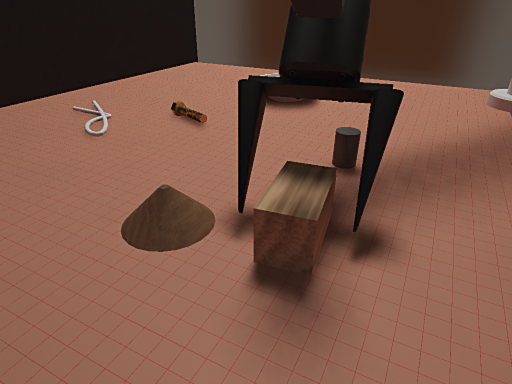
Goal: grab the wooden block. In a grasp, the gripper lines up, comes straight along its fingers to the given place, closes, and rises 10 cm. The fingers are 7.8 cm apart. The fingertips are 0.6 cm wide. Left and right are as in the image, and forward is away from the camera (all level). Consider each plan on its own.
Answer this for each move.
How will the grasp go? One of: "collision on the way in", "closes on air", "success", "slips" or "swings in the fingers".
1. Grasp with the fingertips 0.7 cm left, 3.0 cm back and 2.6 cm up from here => slips
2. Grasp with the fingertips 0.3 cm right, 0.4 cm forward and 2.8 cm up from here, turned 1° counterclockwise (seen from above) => closes on air
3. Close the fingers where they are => success
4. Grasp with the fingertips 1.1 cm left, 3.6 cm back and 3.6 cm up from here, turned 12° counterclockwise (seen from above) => closes on air
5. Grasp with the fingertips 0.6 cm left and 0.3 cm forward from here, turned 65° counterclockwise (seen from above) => collision on the way in
